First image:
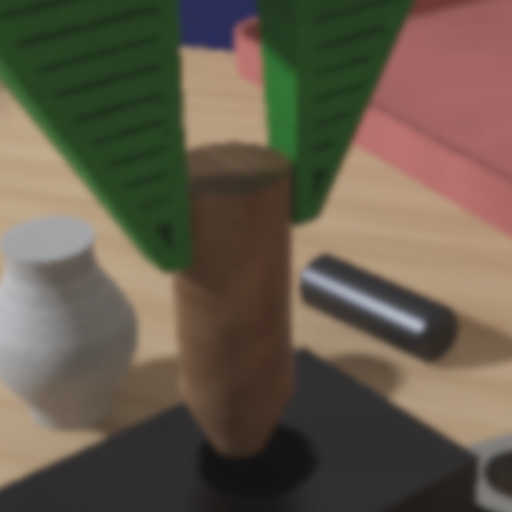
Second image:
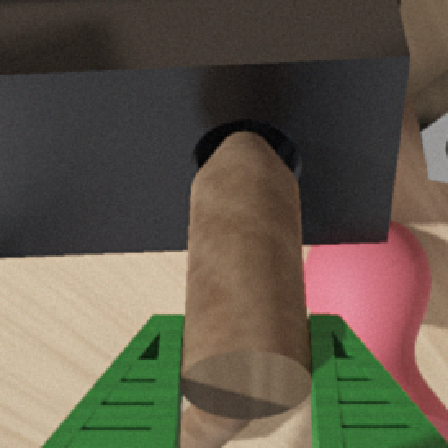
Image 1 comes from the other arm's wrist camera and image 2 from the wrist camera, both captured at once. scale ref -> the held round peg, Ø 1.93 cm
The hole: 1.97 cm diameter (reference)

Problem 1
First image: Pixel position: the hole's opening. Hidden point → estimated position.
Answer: [256, 458]

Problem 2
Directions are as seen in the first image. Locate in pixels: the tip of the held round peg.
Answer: [239, 440]

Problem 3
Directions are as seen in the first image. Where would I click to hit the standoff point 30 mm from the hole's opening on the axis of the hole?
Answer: [249, 309]

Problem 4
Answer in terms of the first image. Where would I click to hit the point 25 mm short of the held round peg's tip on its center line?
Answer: [233, 318]

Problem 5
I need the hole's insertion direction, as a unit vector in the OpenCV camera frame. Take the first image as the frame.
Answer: [0.07, 0.82, 0.56]

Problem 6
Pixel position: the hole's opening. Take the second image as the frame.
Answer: [246, 164]

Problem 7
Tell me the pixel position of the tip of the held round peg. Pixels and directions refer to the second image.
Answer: [244, 150]

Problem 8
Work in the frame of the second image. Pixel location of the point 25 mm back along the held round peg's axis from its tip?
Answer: [245, 250]

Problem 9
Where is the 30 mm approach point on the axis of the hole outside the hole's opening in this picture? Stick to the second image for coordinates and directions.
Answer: [247, 283]

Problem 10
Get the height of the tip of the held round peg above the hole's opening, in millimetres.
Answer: 1.3

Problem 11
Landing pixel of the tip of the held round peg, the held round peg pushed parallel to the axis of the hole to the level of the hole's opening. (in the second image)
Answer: [244, 146]

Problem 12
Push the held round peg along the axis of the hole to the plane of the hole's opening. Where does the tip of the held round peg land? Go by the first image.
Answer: [240, 446]

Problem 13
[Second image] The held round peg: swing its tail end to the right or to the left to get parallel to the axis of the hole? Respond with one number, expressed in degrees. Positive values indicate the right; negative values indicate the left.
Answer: 0

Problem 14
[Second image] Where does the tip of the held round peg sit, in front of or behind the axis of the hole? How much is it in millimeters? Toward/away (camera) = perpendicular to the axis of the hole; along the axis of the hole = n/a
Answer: 4.6 mm in front

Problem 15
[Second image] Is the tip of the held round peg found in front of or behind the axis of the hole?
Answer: In front
